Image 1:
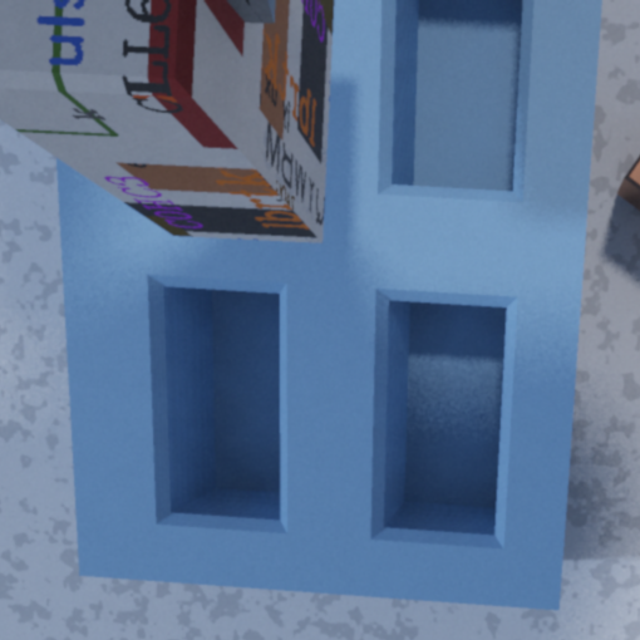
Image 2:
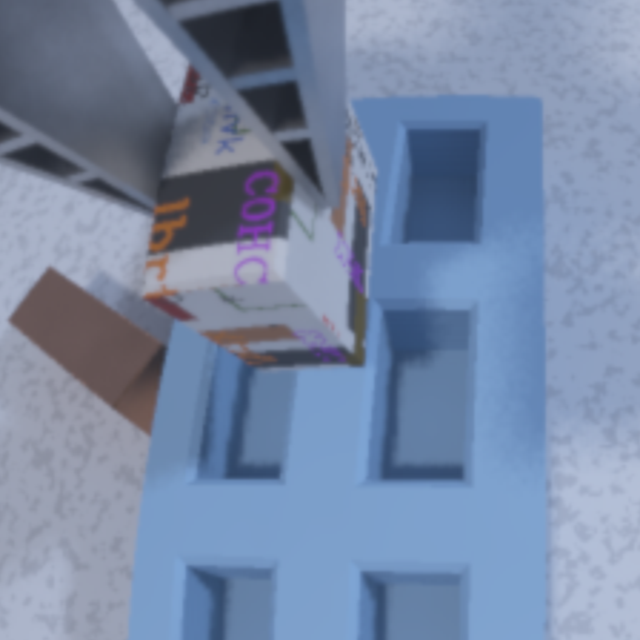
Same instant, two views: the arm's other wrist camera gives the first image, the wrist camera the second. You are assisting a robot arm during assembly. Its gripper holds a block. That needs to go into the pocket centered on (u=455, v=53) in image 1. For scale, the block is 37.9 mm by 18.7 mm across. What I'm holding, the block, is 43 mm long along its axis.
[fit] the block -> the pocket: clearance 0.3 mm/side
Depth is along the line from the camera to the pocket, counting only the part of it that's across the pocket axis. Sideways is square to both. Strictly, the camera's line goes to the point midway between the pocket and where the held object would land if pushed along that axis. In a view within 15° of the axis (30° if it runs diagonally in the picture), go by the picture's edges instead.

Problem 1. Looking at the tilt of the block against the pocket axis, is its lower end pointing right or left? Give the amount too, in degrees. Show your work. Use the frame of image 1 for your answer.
Lower end at (257, 91)
10 mm back along its center line: (229, 52)
If it were straight, that would be at (226, 71)
The difference has a component of 3.7 px right
At about 8.58 px/mm, that's 3.7 / 8.58 = 0.4 mm
Its tail end leans asin(0.4 / 10) = 2° that way, so its lower end points left
So: Left, 2°
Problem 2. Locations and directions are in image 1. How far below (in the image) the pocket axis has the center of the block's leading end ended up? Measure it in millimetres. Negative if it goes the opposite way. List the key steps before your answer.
Lower end at (257, 91), pocket at (455, 53)
Gap along the axis ≈ 25.4 mm
Pushed straight in, it lands at (316, 130)
Its miss has a component of 75.4 px down in the image
Scale that way ≈ 6.98 px/mm
Offset = 75.4 / 6.98 = 10.8 mm
So: 10.8
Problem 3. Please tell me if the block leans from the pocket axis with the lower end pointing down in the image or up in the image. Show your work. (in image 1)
Lower end at (257, 91)
10 mm back along its center line: (229, 52)
If it were straight, that would be at (226, 71)
The difference has a component of 19.6 px up in the image
At about 9.45 px/mm, that's 19.6 / 9.45 = 2.1 mm
Its tail end leans asin(2.1 / 10) = 12° that way, so its lower end points down in the image
So: Down
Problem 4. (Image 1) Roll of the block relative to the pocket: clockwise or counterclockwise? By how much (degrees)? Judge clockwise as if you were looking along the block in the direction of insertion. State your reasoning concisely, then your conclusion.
Across its lower end, its midline runs from (191, 88) to (324, 94)
Matched to the pocket, that would run from (191, 87) to (324, 95)
So it's rolled about 1° counterclockwise
So: Counterclockwise, 1°
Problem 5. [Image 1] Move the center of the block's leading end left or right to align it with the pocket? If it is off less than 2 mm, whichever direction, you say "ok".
Right
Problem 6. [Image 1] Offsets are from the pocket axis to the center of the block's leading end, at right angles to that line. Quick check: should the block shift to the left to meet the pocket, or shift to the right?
It should shift to the right.
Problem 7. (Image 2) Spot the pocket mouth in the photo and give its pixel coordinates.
(245, 388)
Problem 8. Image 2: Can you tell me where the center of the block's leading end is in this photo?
(320, 268)
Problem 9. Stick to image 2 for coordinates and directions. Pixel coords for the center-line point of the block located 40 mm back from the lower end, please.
(235, 154)
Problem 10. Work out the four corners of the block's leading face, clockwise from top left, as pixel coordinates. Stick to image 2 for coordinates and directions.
(286, 186), (372, 178), (360, 362), (269, 367)
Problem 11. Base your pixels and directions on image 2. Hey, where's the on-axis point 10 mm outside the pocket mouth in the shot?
(229, 368)
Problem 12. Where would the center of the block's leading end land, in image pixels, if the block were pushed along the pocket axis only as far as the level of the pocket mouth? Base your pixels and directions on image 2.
(347, 335)
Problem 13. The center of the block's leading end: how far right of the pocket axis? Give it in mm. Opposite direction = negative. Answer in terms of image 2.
24.3
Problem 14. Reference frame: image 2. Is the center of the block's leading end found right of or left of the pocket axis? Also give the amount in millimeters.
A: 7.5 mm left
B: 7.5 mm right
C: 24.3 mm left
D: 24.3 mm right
D
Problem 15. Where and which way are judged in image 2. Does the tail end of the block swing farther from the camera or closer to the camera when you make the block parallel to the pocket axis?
Farther
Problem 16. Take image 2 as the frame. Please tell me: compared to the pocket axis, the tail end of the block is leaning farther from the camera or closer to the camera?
Closer
